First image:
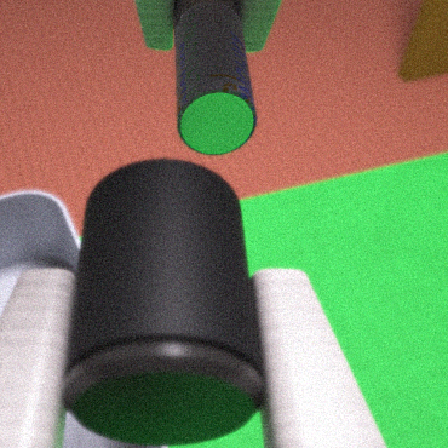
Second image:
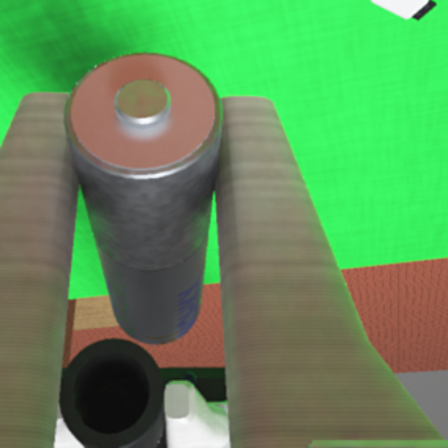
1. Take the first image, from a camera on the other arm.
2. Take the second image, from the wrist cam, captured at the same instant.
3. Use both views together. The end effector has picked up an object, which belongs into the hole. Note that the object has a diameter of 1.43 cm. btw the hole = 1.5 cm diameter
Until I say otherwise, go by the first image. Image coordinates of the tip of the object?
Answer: (216,125)
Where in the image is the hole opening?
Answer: (163,218)
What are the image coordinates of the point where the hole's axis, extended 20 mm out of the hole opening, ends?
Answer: (163,124)
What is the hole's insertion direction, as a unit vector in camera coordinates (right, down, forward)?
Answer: [0.00, 0.81, -0.59]
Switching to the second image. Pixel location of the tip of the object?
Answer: (156,299)
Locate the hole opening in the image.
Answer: (111,391)
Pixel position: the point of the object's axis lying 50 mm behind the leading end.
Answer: (143,107)
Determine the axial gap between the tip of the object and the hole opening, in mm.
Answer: 30 mm
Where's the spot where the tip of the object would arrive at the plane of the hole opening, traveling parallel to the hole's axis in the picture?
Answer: (160,351)
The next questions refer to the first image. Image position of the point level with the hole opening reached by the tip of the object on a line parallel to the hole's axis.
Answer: (229,255)
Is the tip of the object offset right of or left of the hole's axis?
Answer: Right
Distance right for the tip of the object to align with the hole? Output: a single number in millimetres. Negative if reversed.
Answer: -9
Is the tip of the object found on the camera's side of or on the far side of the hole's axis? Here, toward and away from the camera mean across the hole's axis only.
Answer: Far side
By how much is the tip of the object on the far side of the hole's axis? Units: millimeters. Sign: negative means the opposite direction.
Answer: 8
